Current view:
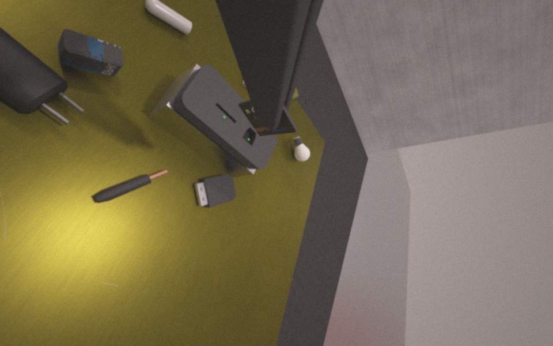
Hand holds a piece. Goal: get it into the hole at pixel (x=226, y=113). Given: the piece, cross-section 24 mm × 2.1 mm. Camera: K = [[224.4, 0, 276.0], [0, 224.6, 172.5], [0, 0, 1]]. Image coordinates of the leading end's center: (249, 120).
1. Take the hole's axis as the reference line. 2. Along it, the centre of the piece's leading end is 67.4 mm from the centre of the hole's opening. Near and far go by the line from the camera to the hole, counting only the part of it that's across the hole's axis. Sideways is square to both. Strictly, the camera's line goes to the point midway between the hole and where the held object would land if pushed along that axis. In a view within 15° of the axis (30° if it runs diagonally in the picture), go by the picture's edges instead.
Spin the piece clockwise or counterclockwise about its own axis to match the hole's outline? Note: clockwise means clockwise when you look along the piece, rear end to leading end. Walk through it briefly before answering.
Across its leading end, its midline runs from (238, 103) to (260, 135)
Matched to the hole, that would run from (236, 106) to (262, 132)
So it's rolled about 12° clockwise
So: Counterclockwise
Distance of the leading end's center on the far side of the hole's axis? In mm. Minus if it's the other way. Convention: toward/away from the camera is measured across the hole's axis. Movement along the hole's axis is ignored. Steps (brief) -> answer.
Leading end at (249, 120), hole at (226, 113)
Gap along the axis ≈ 67.4 mm
Pushed straight in, it lands at (198, 131)
Its miss has a component of 32.2 px to the near side
Scale that way ≈ 0.99 px/mm
Offset = 32.2 / 0.99 = 32.5 mm
So: -32.5
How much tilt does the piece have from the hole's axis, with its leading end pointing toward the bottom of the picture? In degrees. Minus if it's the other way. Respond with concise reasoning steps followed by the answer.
Leading end at (249, 120)
30 mm back along its center line: (284, 113)
If it were straight, that would be at (285, 112)
The difference has a component of 0.9 px toward the bottom of the picture
At about 1.94 px/mm, that's 0.9 / 1.94 = 0.5 mm
Its rear end leans asin(0.5 / 30) = 1° that way, so its leading end points toward the top of the picture
So: -1
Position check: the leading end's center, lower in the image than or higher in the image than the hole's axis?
Lower
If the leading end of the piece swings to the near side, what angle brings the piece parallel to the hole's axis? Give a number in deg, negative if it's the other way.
2
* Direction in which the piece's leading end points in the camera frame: [-0.70, -0.05, 0.72]
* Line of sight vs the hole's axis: 36°
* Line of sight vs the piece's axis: 38°
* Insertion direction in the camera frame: [-0.72, -0.02, 0.69]
